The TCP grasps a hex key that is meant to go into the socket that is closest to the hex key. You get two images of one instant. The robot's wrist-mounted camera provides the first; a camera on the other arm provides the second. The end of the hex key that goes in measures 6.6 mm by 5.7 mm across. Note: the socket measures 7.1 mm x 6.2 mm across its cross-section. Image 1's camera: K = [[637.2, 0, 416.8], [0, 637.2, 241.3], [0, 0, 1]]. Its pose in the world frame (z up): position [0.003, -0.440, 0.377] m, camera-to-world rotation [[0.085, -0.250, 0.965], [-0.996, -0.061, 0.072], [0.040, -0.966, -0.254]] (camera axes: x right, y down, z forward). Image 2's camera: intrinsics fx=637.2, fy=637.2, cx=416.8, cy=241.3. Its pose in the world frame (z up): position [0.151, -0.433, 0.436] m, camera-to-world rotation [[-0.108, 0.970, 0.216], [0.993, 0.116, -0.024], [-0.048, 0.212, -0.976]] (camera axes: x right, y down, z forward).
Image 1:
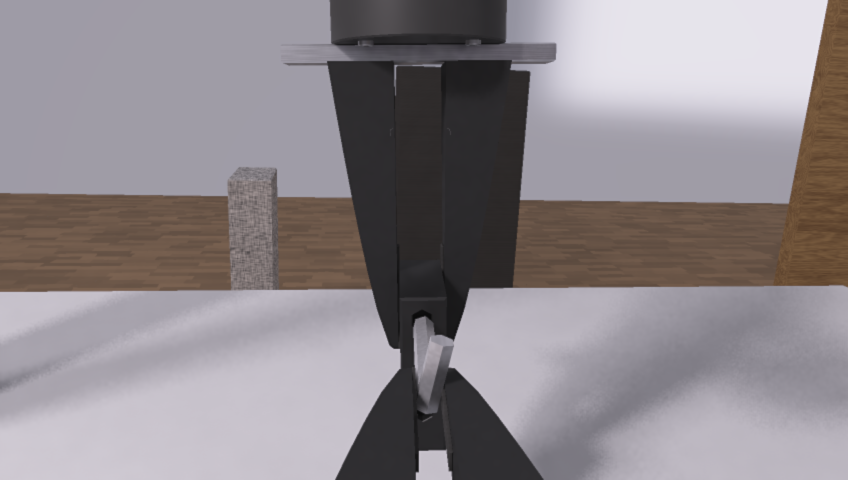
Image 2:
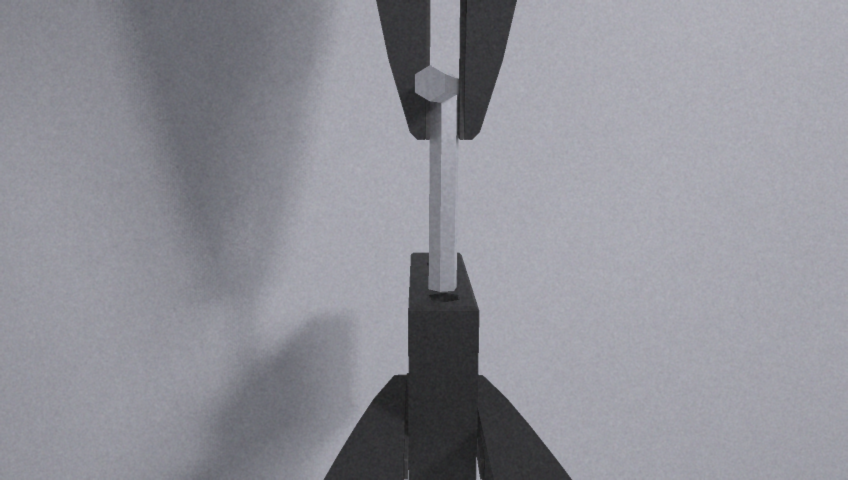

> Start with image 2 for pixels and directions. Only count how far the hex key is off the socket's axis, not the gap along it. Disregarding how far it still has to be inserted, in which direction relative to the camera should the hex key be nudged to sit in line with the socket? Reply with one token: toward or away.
toward
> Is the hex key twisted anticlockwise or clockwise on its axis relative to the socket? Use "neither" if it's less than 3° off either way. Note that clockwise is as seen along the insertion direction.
Clockwise
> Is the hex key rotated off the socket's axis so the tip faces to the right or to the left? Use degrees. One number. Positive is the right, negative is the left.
0
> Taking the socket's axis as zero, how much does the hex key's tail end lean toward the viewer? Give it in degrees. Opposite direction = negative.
0
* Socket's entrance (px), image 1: (422, 320)
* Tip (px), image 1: (423, 325)
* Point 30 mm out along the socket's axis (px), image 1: (425, 363)
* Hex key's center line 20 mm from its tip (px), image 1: (425, 353)
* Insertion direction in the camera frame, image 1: [-0.02, -0.27, 0.96]
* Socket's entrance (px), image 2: (444, 297)
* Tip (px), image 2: (442, 289)
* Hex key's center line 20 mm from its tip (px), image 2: (443, 200)
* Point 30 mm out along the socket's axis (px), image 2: (445, 161)
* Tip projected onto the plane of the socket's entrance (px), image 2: (442, 296)
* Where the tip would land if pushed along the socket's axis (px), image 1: (423, 323)
